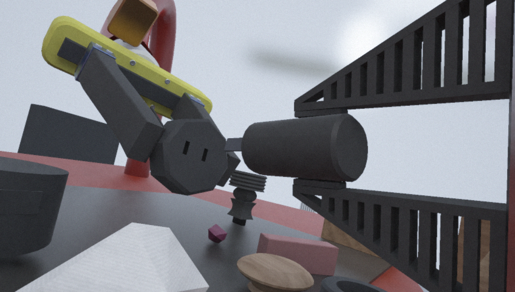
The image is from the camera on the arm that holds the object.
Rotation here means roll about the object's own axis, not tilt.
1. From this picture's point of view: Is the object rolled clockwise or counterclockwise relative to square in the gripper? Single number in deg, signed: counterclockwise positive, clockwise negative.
-19

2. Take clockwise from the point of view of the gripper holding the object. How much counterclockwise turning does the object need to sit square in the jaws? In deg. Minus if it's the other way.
+19
